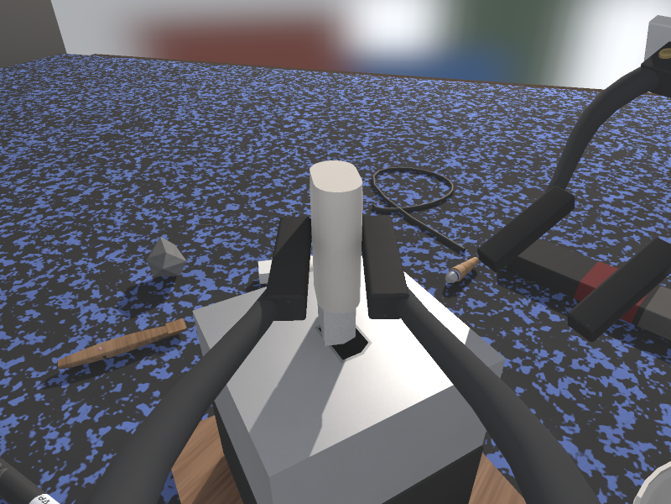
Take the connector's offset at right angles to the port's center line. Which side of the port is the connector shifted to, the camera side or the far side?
The far side, 4.2 mm.
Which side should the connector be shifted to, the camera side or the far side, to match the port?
The camera side, 4.2 mm.
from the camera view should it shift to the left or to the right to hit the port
to the right
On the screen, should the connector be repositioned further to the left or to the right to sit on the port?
It should be repositioned further to the right.
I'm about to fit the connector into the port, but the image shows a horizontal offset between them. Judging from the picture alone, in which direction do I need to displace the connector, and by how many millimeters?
Right, 2.6 mm.
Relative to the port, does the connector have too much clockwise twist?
Yes.
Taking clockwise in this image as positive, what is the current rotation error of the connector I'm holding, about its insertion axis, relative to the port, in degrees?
+20°
